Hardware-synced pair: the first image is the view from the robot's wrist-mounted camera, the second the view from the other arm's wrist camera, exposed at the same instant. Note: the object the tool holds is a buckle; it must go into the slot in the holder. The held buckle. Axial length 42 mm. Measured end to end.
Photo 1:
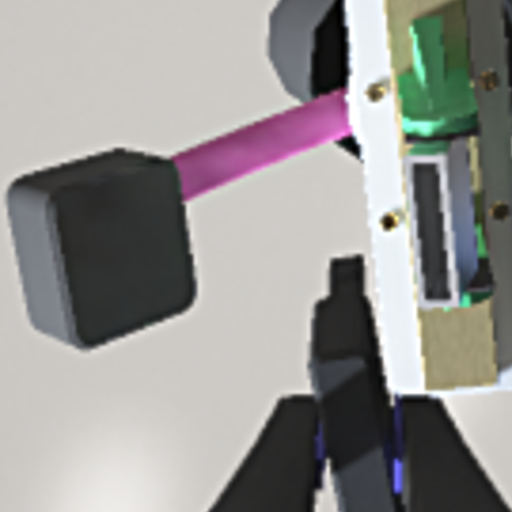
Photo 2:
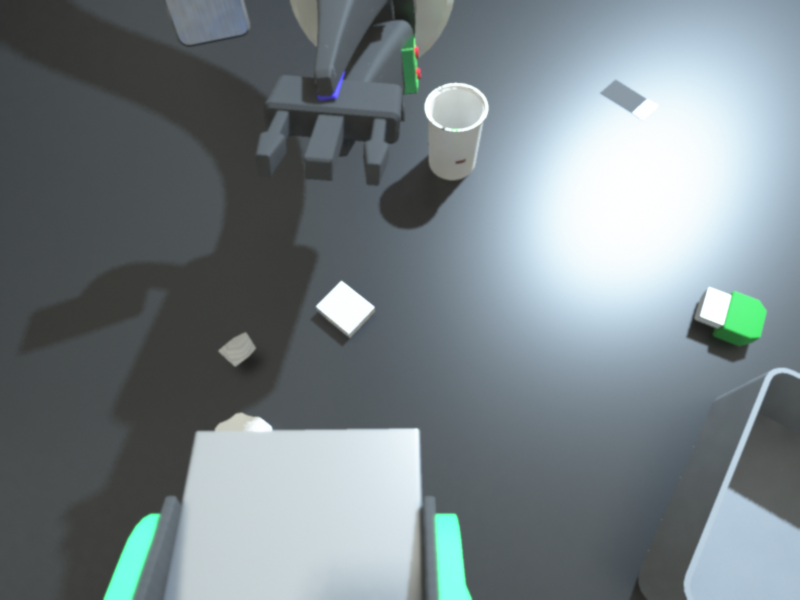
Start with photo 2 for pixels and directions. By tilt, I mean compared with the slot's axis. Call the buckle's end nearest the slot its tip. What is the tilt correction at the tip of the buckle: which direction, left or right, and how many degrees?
Right, 5°
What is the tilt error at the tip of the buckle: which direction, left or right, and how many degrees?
Left, 5°
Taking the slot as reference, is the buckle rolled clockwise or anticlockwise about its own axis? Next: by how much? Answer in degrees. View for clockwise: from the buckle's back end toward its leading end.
4 degrees anticlockwise
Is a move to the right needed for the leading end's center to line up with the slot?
Yes
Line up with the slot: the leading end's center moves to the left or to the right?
Right
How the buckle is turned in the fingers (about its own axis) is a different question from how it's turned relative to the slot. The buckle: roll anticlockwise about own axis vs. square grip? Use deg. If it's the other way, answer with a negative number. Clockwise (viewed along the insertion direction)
10
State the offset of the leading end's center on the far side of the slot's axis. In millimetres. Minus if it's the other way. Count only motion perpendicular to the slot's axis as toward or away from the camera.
1.9
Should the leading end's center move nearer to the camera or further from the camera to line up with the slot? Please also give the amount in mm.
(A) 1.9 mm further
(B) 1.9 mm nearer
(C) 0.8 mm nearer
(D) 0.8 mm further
B
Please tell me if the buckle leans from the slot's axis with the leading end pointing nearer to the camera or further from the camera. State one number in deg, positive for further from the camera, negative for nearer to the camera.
-14
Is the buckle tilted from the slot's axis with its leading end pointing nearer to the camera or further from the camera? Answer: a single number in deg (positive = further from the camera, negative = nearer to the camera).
-14
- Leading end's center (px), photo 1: x=361, y=332
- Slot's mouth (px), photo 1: x=431, y=232
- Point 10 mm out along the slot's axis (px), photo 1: x=420, y=249
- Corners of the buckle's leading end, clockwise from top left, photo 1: x=329, y=259, x=362, y=253, x=391, y=402, x=359, y=407
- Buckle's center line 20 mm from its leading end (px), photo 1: x=361, y=390
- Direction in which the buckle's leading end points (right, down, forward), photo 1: [0.00, -0.31, 0.95]
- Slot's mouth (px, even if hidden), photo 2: x=311, y=439
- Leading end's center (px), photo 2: x=318, y=170
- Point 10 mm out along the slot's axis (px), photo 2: x=316, y=379
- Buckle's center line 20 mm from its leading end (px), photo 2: x=330, y=129
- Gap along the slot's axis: 59.3 mm
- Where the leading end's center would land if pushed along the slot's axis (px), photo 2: x=292, y=443
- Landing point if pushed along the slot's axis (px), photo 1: x=436, y=218
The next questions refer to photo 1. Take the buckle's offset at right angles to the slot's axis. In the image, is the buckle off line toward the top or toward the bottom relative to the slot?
Toward the top
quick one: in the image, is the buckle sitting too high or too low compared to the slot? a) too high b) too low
a
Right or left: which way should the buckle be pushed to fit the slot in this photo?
It should be pushed to the left.
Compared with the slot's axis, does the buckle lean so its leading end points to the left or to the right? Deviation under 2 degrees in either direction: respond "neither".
Left
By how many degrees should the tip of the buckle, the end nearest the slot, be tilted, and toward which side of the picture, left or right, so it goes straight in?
15° to the right
